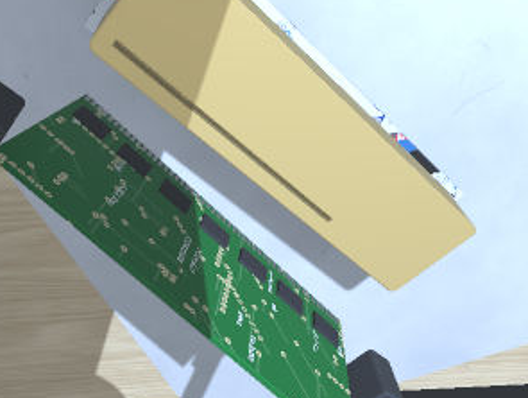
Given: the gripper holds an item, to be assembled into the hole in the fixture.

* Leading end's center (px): (218, 215)
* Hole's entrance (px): (232, 141)
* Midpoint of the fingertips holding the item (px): (195, 269)
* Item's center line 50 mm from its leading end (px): (189, 307)
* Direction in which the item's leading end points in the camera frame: [0.17, -0.44, 0.88]
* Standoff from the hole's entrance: 0.0395 m
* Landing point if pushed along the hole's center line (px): (214, 154)

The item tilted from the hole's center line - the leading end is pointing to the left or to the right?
Right

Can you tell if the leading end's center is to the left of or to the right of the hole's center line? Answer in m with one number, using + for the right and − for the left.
-0.0070

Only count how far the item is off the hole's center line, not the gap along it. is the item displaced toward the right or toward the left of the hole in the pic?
toward the left

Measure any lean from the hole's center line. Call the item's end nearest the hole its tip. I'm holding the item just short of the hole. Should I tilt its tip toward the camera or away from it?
Toward the camera.

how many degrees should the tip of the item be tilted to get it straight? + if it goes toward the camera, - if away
+10°

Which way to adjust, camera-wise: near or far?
Near.

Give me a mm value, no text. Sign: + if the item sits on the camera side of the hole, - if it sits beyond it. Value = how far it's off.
-4.1
